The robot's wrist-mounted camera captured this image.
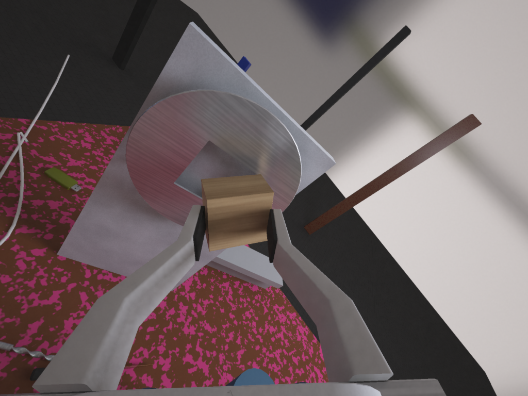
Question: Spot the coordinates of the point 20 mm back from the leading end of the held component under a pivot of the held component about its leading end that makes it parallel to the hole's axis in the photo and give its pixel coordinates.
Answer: [229, 225]
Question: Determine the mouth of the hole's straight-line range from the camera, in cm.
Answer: 15.8 cm
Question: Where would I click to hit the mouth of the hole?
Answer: [217, 180]
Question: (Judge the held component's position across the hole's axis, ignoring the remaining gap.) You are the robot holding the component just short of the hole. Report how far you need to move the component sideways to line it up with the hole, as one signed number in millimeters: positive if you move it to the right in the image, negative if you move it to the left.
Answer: -11 mm
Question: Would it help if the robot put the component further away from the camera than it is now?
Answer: No
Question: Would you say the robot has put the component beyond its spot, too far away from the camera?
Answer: Yes
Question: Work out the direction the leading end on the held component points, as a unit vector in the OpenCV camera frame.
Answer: [-0.34, -0.54, 0.77]
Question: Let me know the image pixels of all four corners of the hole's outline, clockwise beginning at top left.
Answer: [209, 140], [261, 178], [224, 211], [173, 183]
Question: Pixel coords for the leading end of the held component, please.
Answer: [231, 201]
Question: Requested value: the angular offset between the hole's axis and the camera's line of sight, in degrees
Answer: 38 degrees
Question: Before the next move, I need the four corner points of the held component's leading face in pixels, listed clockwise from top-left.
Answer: [201, 178], [260, 174], [256, 219], [204, 227]
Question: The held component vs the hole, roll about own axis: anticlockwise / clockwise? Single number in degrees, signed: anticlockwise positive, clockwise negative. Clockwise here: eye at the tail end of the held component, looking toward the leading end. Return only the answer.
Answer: 36
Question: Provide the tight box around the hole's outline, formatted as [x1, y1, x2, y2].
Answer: [173, 140, 261, 211]
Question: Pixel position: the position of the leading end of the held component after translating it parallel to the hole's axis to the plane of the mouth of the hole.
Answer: [233, 185]
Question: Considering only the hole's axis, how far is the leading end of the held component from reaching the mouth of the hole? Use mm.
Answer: 17 mm
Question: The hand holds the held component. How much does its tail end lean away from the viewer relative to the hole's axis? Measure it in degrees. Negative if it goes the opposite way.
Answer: -10
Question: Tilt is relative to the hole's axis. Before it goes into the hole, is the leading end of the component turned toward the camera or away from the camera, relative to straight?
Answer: away
